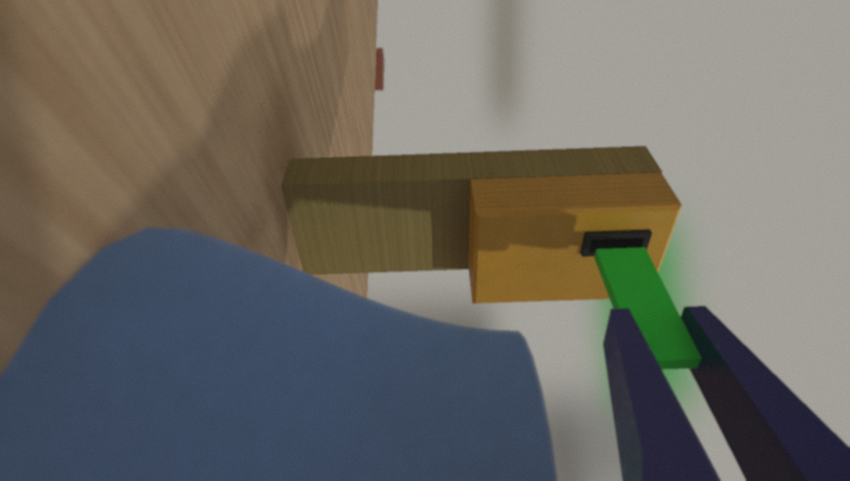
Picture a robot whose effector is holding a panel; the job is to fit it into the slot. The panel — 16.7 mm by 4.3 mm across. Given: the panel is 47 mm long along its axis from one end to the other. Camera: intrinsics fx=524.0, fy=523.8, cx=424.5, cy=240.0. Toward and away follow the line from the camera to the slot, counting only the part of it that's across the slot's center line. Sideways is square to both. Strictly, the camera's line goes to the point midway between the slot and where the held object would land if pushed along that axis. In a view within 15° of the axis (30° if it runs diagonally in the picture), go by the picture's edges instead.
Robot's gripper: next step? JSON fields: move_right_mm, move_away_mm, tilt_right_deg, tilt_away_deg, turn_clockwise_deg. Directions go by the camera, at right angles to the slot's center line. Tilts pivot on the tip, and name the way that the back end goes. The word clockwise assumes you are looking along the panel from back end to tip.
{"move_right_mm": 0.1, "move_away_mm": 0.3, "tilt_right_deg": 0, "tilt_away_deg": 0, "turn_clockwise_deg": 0}
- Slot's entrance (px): (616, 245)
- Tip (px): (619, 252)
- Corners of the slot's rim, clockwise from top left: (591, 240), (644, 238), (640, 250), (589, 252)
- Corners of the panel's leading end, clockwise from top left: (596, 248), (645, 247), (642, 256), (594, 258)
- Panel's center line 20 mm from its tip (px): (638, 295)
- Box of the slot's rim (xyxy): [589, 238, 644, 252]
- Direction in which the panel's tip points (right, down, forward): [-0.01, -0.65, 0.76]
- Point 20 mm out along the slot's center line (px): (634, 286)
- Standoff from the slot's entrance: 4 mm
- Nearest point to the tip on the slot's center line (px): (619, 253)
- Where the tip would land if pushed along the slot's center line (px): (615, 244)
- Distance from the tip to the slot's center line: 0 mm
